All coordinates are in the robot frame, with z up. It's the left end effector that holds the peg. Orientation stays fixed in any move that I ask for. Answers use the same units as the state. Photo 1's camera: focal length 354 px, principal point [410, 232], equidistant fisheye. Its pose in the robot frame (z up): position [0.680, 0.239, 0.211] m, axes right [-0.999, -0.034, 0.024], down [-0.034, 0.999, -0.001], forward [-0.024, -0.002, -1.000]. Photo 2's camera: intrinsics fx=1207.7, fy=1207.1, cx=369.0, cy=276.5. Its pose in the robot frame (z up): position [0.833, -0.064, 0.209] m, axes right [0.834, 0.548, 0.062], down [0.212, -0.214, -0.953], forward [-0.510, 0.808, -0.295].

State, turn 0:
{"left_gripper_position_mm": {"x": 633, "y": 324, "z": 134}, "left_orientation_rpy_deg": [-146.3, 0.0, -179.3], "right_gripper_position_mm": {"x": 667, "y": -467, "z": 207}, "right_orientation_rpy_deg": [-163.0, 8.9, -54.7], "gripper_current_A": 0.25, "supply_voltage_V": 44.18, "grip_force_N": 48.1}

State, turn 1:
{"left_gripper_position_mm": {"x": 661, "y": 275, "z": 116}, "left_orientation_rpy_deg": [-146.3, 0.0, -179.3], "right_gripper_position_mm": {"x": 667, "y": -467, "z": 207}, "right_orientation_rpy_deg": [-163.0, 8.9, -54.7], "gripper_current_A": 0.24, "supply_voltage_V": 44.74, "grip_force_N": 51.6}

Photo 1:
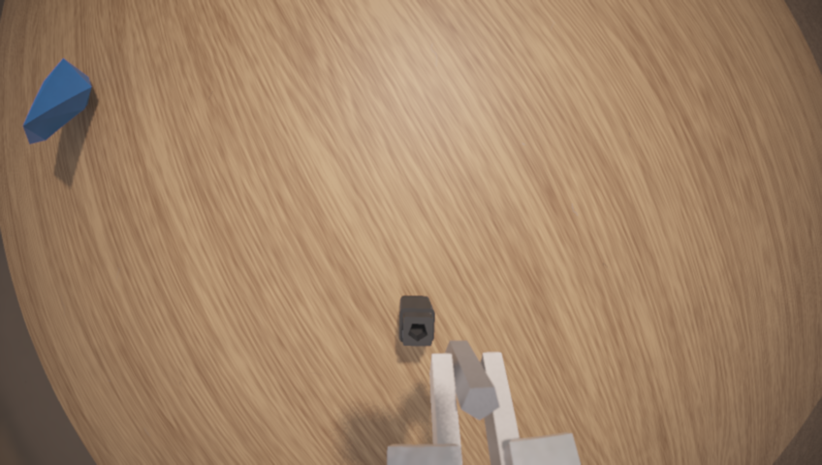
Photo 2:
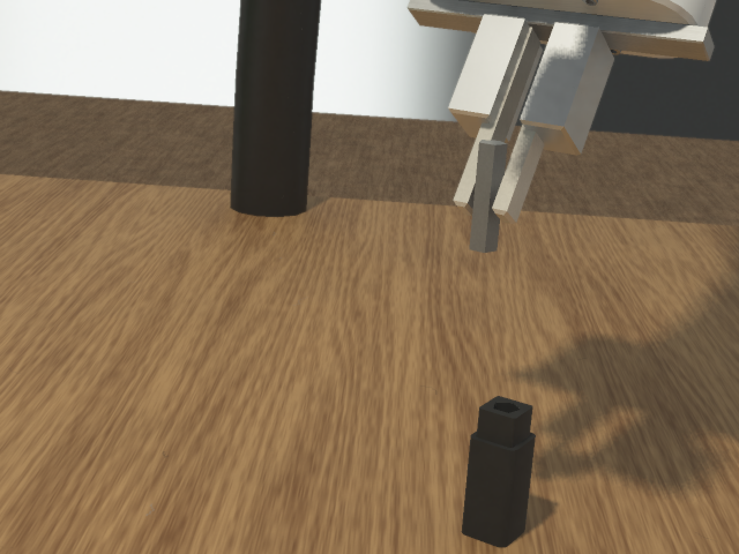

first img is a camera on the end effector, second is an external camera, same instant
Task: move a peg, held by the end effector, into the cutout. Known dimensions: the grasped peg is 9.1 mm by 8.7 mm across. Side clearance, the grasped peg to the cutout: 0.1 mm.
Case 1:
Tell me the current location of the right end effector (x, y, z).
{"x": 667, "y": -467, "z": 207}
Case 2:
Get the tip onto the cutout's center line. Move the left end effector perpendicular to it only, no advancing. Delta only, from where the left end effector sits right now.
{"x": 10, "y": 9, "z": 0}
